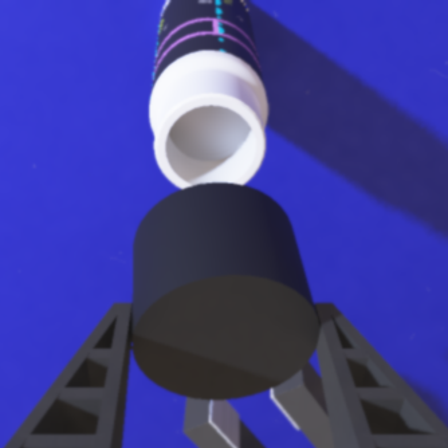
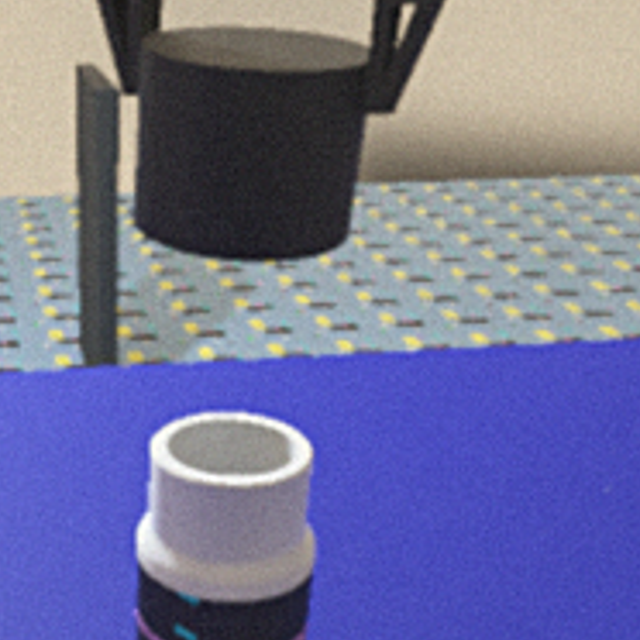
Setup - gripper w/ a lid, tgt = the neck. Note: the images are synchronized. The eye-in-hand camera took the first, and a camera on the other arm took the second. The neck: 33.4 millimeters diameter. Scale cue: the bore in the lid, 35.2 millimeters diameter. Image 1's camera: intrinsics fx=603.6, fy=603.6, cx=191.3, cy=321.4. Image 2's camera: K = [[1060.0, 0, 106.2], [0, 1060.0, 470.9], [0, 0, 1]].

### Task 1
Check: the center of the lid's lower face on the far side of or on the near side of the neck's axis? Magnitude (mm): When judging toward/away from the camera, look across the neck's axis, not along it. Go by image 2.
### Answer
near side, 2 mm
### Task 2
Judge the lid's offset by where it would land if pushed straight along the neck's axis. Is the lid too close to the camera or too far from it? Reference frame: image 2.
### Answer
Too close
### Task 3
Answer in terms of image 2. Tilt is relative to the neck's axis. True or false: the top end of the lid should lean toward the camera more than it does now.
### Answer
False
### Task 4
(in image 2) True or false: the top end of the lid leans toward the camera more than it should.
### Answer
True
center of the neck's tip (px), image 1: (210, 148)
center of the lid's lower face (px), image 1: (213, 249)
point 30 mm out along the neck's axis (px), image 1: (212, 204)
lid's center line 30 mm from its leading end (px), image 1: (225, 340)
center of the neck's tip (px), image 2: (231, 446)
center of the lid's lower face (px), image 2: (239, 225)
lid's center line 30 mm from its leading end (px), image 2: (256, 54)
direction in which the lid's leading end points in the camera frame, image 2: [-0.03, 0.85, 0.52]
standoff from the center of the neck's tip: 47 mm
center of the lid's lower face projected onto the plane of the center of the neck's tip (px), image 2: (227, 450)
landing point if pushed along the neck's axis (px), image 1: (209, 155)
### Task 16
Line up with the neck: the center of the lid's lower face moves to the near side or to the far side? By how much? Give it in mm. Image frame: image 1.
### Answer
near side, 2 mm
